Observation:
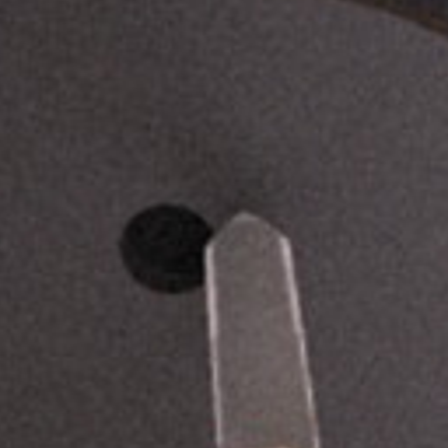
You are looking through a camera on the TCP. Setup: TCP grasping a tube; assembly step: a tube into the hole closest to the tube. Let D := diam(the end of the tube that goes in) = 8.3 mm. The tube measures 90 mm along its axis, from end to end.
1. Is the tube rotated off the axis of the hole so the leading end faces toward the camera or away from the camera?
Toward

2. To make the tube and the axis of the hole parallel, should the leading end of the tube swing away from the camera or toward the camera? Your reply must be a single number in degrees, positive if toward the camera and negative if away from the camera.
-2.0

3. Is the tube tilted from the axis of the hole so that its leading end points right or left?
Left

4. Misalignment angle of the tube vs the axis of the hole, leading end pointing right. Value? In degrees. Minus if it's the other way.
-10.3

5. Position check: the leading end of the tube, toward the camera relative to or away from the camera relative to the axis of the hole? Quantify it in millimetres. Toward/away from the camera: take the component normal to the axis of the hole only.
Toward, 5.7 mm

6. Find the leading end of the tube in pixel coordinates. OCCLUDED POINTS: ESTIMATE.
[244, 221]

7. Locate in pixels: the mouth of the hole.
[169, 249]

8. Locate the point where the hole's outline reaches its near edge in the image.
[182, 206]

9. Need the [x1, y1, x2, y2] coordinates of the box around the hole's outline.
[119, 203, 218, 294]

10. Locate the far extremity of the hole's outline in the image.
[156, 292]

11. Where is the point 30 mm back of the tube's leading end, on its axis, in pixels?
[262, 389]

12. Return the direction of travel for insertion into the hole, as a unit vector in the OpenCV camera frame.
[0.09, -0.34, 0.94]

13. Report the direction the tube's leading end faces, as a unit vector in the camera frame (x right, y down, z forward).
[-0.08, -0.41, 0.91]

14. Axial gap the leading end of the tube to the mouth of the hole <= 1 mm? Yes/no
Yes

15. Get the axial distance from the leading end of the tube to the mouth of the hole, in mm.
0.3 mm

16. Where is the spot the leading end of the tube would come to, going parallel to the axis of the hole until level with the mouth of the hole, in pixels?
[244, 219]

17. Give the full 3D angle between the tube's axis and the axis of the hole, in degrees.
10.5°
